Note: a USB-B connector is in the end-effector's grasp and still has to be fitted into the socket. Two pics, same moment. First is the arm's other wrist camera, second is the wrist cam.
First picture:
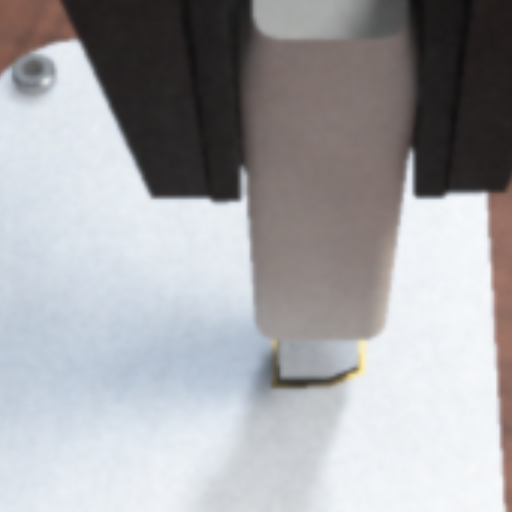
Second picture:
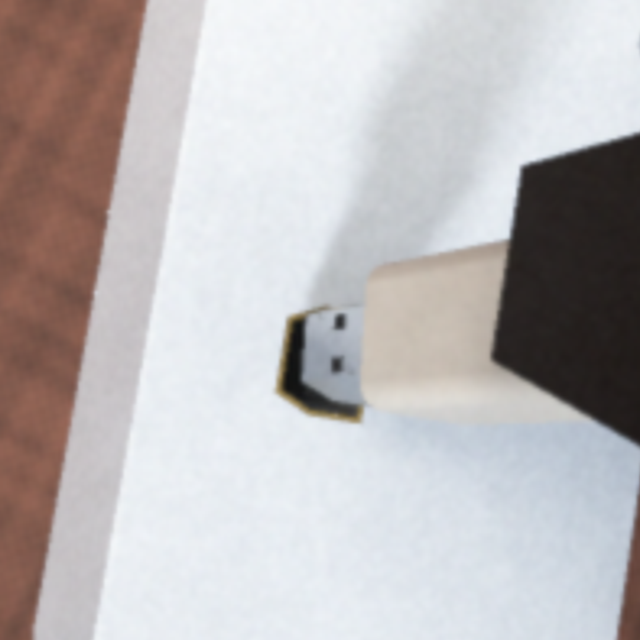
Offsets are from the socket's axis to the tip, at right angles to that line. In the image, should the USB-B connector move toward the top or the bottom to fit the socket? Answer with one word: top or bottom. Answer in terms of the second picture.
bottom
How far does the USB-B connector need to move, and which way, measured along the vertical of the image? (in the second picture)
1 mm toward the bottom
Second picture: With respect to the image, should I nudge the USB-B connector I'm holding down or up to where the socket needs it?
down
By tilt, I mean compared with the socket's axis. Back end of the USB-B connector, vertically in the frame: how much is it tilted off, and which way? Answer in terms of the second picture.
11°, up
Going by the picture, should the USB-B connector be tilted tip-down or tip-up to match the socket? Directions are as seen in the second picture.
tip-up
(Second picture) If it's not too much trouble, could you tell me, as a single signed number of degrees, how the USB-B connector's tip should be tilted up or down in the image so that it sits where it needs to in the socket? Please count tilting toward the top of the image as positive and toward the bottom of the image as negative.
+11°
